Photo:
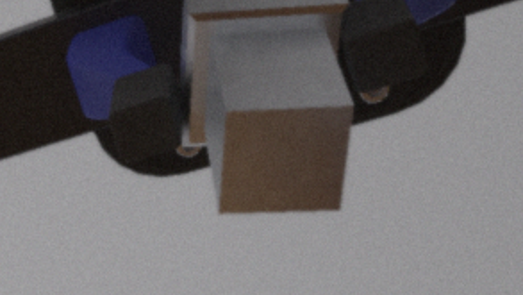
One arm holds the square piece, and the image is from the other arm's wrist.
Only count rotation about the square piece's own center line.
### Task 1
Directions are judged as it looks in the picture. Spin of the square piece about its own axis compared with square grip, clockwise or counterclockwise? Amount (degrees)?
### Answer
18 degrees clockwise
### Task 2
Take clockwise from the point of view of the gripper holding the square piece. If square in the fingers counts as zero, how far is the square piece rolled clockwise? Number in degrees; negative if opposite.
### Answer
-18
